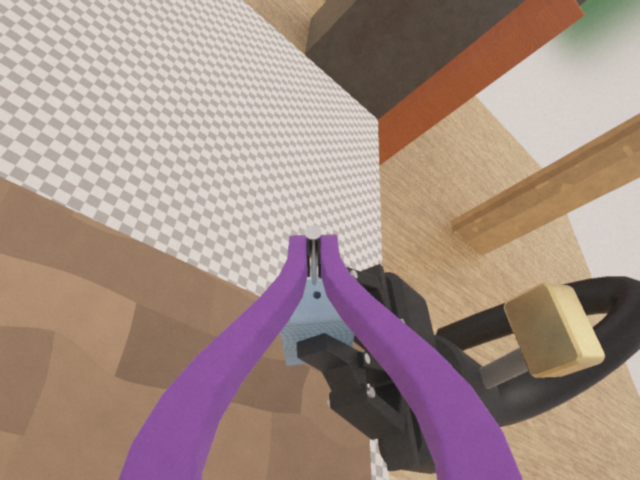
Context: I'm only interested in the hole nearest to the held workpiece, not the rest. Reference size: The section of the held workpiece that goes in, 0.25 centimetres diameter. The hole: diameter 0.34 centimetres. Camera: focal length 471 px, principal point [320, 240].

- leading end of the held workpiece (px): [314, 285]
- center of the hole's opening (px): [317, 294]
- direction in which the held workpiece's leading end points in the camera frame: [0.00, 0.55, 0.84]

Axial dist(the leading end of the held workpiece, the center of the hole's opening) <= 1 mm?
no
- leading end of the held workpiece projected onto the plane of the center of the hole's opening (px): [314, 295]
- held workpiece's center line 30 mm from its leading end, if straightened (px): [313, 243]
